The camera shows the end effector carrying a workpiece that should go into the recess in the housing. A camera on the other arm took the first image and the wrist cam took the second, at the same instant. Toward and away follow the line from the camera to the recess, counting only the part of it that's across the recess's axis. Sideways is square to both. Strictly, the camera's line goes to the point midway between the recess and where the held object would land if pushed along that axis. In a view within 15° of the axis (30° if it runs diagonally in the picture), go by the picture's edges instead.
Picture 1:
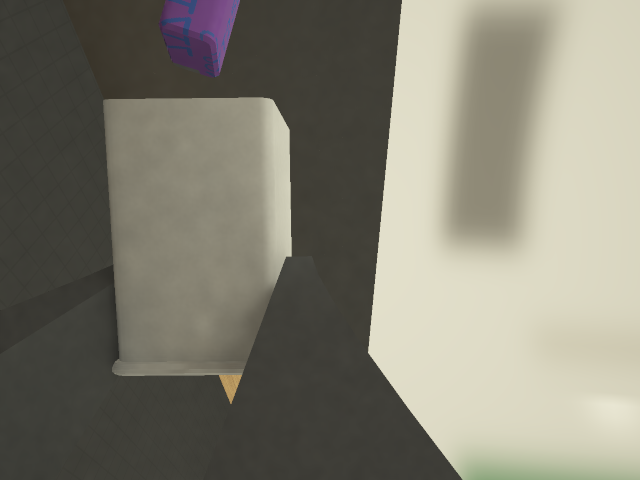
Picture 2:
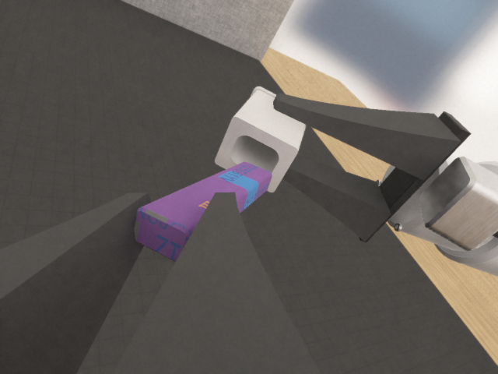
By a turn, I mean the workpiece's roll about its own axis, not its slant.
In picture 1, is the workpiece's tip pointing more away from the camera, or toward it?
toward
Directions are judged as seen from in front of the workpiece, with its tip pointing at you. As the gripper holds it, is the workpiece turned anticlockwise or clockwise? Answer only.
anticlockwise
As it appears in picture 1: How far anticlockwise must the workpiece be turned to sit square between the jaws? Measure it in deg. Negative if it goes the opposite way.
-20
